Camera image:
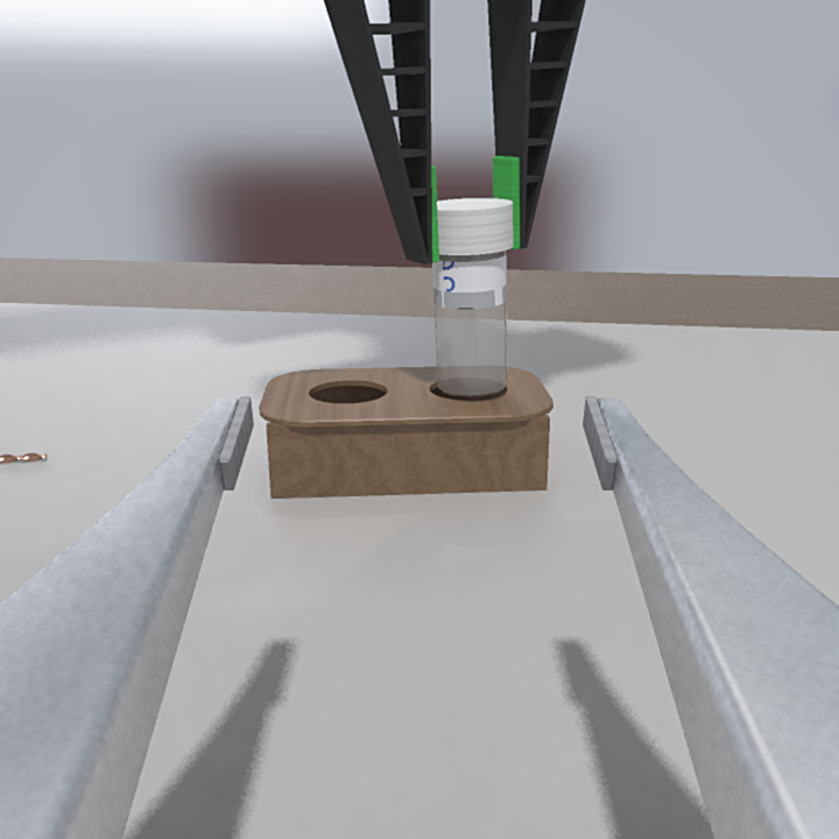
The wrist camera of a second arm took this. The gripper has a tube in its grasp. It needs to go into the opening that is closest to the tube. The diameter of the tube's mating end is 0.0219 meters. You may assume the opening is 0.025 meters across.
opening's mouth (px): [468, 388]
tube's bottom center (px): [472, 386]
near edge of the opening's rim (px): [468, 400]
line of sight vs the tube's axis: 71.1°
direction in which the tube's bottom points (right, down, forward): [0.05, 0.94, 0.35]
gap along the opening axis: 2 mm
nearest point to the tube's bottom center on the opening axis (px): [468, 382]
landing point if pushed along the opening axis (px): [472, 392]
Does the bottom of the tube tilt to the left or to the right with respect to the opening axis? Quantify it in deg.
2.3° right
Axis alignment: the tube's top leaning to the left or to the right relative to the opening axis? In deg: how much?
2.3° left
